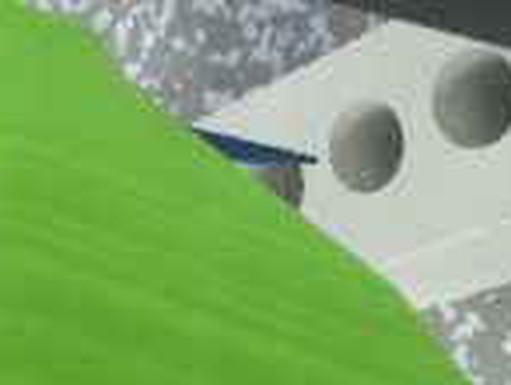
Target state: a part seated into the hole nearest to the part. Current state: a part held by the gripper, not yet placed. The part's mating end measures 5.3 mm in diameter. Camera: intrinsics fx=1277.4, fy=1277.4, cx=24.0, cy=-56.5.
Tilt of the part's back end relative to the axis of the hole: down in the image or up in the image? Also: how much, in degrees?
Down, 1 degree

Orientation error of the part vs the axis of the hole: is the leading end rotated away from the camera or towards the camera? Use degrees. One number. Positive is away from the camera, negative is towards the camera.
+1

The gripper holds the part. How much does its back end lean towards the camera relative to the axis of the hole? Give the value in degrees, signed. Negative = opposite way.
+1

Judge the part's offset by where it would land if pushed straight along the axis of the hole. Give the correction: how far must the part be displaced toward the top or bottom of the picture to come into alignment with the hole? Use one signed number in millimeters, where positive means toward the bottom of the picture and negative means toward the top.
-3.1 mm

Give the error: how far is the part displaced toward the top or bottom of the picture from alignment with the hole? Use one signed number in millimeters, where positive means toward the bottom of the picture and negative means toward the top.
+3.1 mm
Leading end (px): (315, 160)
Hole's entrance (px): (365, 145)
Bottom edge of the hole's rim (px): (358, 193)
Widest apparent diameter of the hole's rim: 96 px
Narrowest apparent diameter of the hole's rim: 75 px
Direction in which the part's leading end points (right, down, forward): [0.80, 0.18, 0.57]
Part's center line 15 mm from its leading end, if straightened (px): (234, 147)
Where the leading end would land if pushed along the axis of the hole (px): (354, 166)
